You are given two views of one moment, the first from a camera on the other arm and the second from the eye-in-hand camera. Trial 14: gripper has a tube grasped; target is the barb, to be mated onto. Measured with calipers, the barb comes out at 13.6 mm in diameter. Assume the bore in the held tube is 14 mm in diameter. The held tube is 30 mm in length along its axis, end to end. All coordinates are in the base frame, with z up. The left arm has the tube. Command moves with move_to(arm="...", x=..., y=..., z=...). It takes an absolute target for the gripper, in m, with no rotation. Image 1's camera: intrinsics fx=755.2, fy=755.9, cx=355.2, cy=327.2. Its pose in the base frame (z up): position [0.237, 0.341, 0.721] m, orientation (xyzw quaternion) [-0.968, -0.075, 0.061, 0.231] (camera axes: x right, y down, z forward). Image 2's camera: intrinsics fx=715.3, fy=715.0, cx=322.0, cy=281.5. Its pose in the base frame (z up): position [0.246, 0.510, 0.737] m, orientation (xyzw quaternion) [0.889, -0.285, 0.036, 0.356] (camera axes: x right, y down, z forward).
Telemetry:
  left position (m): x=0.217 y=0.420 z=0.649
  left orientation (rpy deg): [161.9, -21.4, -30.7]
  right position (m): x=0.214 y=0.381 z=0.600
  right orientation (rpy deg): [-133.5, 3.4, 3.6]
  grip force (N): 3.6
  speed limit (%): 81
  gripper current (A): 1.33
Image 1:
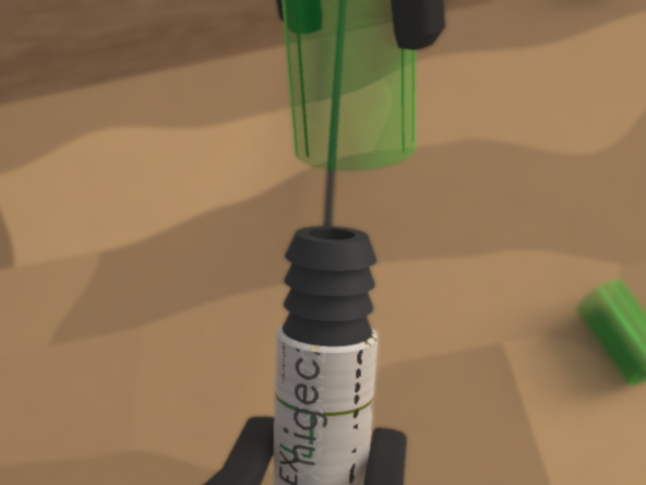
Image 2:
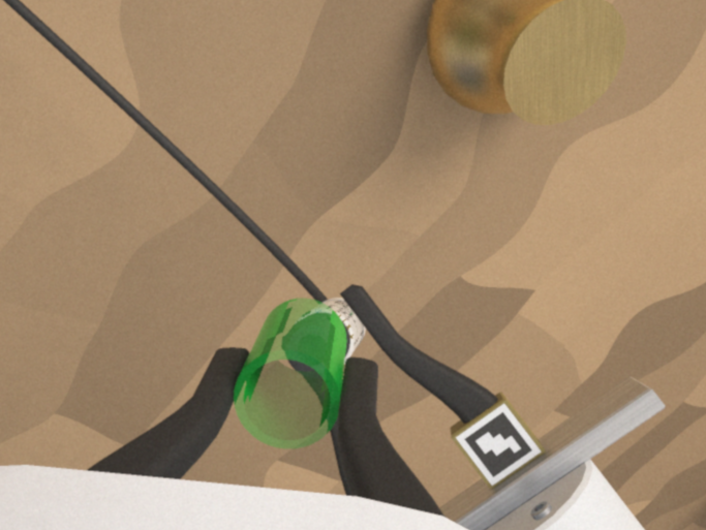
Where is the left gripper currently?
x=0.217 y=0.420 z=0.649
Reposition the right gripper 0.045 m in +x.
move_to(arm="right", x=0.259, y=0.381, z=0.600)
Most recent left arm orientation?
[161.9, -21.4, -30.7]
